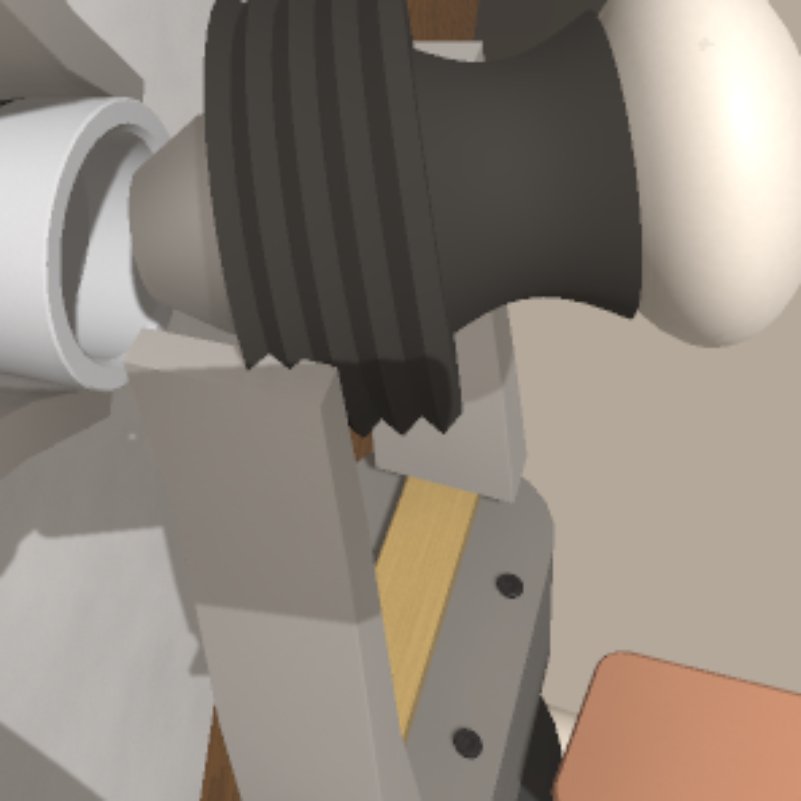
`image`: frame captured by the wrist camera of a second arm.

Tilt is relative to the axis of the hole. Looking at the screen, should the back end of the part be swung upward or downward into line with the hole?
downward
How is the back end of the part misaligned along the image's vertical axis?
Tilted up
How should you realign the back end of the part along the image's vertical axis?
Tilt it down
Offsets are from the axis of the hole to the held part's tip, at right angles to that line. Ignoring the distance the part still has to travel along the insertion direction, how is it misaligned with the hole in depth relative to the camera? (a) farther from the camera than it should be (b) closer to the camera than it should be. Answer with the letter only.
b
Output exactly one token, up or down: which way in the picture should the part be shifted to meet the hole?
down
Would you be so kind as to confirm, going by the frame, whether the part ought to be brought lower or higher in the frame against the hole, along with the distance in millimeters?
Lower, 2.1 mm
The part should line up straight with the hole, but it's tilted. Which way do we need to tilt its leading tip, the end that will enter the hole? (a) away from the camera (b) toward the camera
a
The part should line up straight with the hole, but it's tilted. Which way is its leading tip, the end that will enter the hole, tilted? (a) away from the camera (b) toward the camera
b
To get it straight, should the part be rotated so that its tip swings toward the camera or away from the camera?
Away from the camera
